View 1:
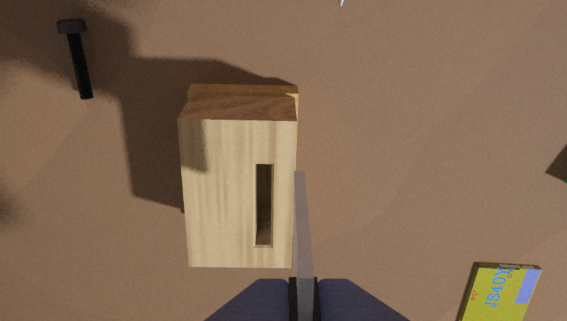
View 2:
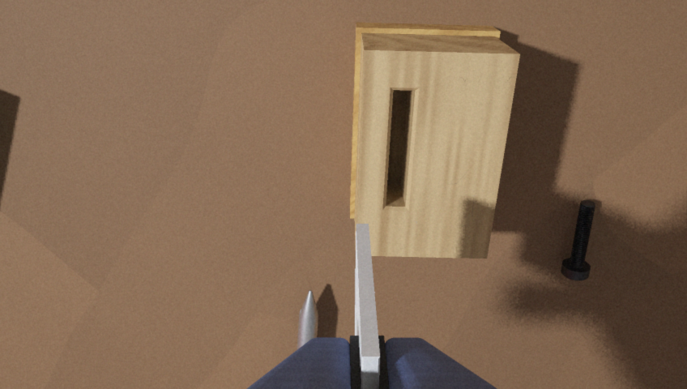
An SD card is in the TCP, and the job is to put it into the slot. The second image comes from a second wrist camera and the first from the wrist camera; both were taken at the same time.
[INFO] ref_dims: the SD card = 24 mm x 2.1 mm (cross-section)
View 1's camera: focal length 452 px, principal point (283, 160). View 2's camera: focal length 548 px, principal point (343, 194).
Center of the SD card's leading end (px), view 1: (298, 221)
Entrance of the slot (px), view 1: (263, 207)
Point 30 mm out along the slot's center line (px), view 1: (258, 279)
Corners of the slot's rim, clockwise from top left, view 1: (255, 164), (271, 165), (270, 246), (255, 246)
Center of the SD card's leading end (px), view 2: (361, 283)
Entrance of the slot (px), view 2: (399, 152)
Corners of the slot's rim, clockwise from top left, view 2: (393, 90), (415, 91), (405, 208), (385, 207)
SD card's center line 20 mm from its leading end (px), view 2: (365, 363)
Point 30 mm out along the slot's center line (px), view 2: (416, 219)
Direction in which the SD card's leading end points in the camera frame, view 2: [0.00, -0.43, 0.90]
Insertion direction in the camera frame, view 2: [0.01, -0.43, 0.90]
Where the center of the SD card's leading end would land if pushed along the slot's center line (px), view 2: (358, 210)
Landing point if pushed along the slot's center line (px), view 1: (294, 163)
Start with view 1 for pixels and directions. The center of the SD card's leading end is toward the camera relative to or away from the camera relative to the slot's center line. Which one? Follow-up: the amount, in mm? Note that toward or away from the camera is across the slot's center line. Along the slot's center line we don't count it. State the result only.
Toward, 13.8 mm
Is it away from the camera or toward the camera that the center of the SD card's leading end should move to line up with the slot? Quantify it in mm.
Away, 13.8 mm
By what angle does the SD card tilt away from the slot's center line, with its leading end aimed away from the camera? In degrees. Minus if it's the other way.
0
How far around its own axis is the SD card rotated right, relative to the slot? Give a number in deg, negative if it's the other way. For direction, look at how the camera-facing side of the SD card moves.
-1
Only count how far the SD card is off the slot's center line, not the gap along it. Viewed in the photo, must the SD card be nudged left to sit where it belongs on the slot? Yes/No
Yes
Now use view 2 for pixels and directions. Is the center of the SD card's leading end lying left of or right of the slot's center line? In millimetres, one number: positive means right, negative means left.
-10.5
